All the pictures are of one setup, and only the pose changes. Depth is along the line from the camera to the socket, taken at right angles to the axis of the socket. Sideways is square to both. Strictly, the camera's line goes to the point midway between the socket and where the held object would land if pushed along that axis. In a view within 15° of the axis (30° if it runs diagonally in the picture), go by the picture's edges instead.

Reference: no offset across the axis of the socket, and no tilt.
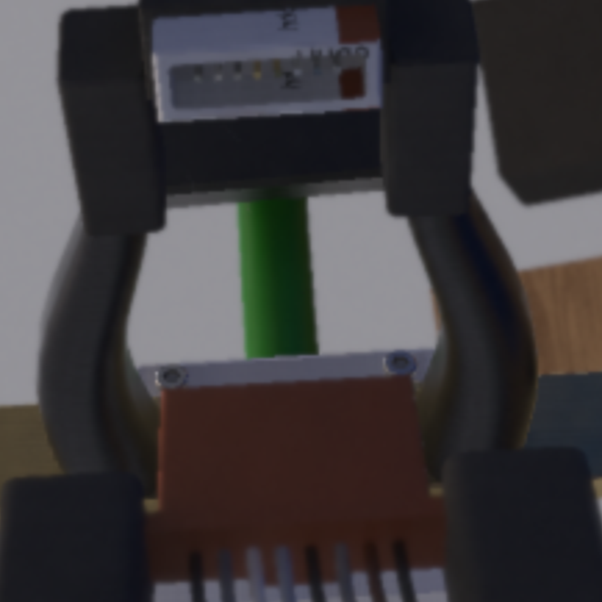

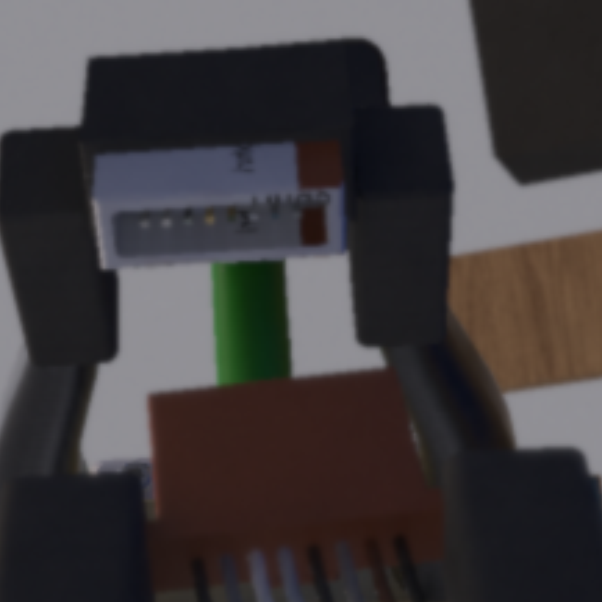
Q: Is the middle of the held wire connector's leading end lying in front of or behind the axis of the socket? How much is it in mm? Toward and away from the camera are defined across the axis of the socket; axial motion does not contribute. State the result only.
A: In front, 4 mm

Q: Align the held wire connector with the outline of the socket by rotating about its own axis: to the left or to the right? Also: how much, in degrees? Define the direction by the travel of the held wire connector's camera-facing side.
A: 0°
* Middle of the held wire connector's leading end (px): (272, 399)

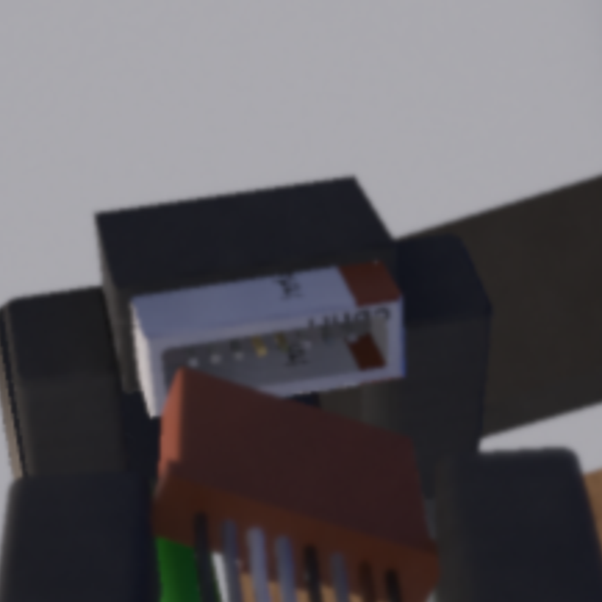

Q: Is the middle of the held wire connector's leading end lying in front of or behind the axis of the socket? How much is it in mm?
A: In front, 3 mm

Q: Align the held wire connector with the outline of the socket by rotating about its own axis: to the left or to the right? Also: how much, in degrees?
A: Left, 24°
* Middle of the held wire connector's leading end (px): (287, 424)

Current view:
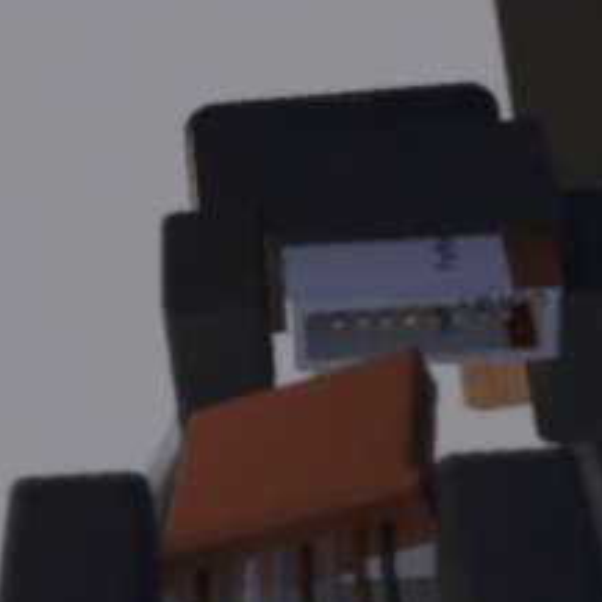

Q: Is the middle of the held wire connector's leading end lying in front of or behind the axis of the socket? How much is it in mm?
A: In front, 5 mm

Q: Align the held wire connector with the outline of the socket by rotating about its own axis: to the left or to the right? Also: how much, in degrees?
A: Right, 23°
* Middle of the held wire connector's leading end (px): (312, 399)

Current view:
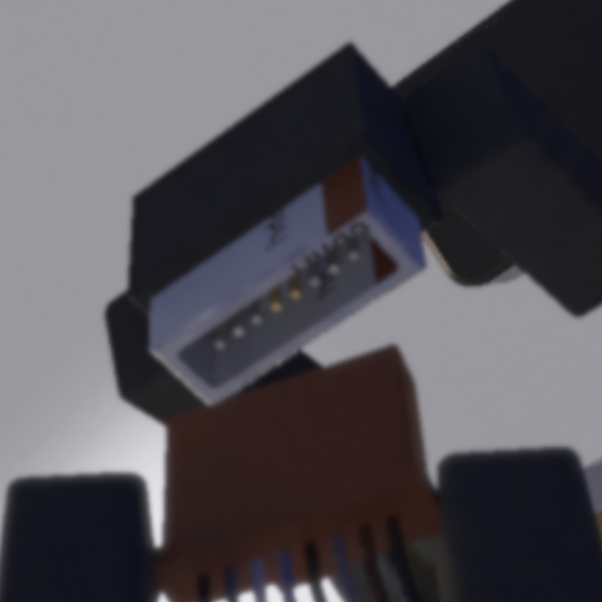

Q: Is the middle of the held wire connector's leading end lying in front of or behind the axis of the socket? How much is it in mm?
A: 0 mm

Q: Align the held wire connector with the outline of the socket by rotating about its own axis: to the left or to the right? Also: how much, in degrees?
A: Left, 16°
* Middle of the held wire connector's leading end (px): (289, 400)

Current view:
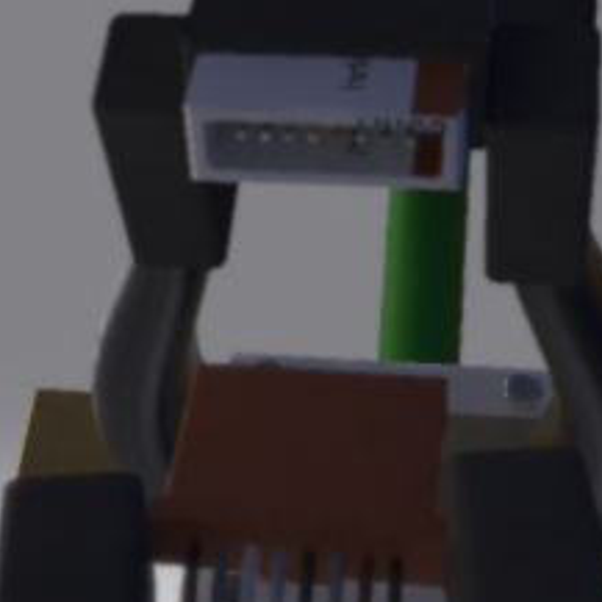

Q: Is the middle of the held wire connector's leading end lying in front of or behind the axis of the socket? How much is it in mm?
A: Behind, 7 mm

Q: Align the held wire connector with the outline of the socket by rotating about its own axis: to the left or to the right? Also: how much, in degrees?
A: 0°
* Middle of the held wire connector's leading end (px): (322, 388)

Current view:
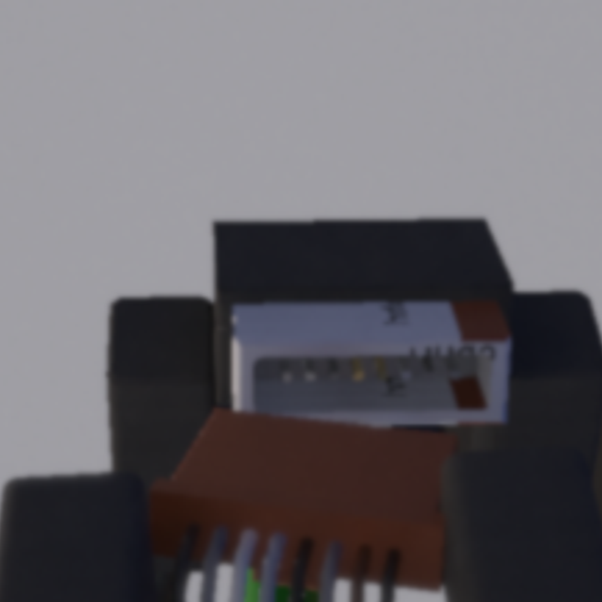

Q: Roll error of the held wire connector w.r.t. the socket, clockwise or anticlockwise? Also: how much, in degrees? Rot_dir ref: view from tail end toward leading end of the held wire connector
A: Clockwise, 1°
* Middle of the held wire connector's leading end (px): (334, 446)

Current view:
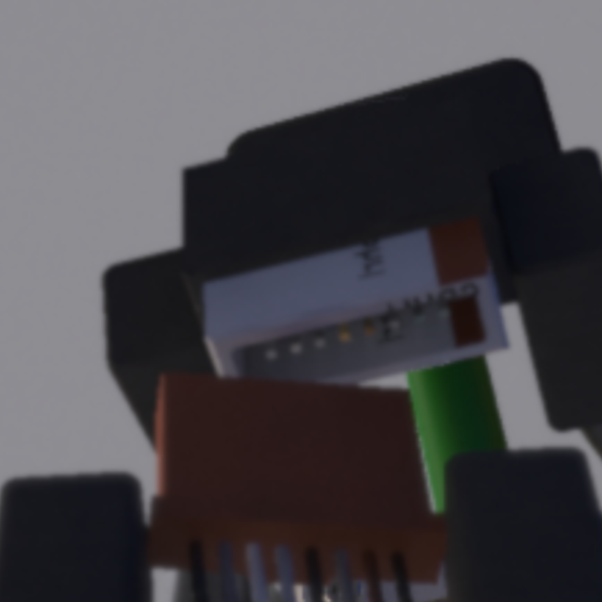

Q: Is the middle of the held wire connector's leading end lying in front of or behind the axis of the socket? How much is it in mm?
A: Behind, 1 mm

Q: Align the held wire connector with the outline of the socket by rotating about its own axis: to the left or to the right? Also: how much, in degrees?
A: Left, 22°
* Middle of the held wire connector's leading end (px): (283, 400)
